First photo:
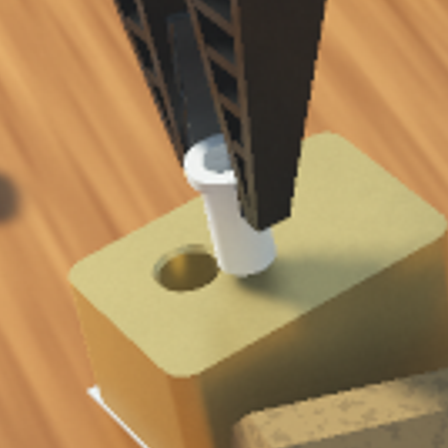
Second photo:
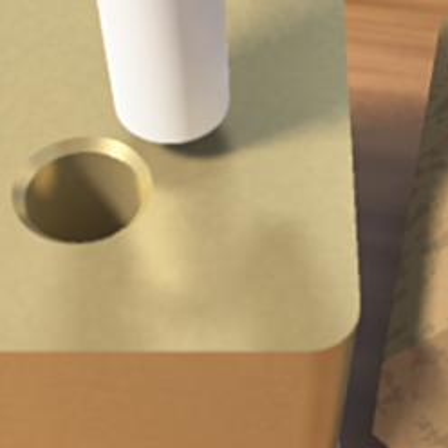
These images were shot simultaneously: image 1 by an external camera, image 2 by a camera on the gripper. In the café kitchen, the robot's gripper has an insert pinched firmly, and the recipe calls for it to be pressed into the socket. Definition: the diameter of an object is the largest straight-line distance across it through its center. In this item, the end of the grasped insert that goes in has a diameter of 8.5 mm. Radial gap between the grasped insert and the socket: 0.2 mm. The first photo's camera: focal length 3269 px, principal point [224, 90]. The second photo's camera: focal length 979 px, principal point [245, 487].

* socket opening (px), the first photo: [188, 267]
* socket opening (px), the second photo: [82, 189]
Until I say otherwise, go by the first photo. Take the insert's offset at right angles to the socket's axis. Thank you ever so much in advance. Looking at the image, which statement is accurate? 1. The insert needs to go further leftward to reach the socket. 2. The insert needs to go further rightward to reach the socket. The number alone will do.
1
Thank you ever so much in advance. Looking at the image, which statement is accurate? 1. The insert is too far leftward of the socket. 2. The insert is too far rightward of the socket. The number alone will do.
2
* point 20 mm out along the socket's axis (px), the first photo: [162, 158]
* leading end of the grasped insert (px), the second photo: [172, 100]
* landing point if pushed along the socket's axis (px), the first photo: [249, 269]
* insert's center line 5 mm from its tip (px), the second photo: [166, 44]
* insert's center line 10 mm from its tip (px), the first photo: [234, 201]
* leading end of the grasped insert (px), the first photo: [246, 255]
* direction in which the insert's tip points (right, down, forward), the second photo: [0.01, 0.43, 0.90]
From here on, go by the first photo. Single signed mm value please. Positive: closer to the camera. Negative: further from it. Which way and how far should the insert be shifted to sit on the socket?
-3.5
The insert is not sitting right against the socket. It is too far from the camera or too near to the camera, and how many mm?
Too near to the camera, by 3.5 mm.
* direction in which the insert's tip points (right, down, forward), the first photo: [0.18, 0.79, 0.58]
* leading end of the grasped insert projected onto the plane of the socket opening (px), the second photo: [175, 126]
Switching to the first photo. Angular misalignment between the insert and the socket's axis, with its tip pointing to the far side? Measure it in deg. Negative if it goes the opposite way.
0
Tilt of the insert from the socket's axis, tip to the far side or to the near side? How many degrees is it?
0°
